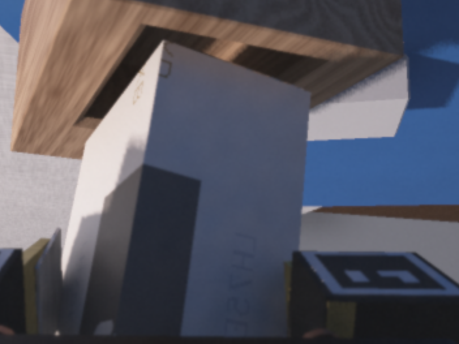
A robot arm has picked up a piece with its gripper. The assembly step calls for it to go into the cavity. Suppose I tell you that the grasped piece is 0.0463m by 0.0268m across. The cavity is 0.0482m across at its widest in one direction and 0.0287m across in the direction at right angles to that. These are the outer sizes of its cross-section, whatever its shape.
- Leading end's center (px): (182, 117)
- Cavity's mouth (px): (179, 98)
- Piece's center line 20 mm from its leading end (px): (167, 212)
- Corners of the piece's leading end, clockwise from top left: (167, 39), (303, 88), (192, 168), (91, 138)
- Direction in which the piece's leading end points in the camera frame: [0.15, -0.94, 0.32]
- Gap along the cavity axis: 4 mm
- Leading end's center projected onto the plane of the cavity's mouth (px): (182, 98)
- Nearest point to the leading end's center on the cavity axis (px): (178, 117)
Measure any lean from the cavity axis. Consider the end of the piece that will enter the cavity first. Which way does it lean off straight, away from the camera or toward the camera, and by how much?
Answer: Away from the camera, 8°
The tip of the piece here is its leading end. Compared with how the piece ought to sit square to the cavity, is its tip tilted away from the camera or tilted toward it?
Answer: Away from the camera
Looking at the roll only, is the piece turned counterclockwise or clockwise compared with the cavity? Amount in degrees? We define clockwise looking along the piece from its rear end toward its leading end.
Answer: 2 degrees clockwise
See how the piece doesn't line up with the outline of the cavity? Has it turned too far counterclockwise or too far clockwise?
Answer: clockwise
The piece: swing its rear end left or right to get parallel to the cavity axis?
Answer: Right
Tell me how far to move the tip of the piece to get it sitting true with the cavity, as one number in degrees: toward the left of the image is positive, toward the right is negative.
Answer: 6°
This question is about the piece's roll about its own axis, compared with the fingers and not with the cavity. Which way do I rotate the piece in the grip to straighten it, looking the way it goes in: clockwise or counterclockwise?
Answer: counterclockwise
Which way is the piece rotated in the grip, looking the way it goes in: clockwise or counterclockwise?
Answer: clockwise
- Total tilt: 10 degrees
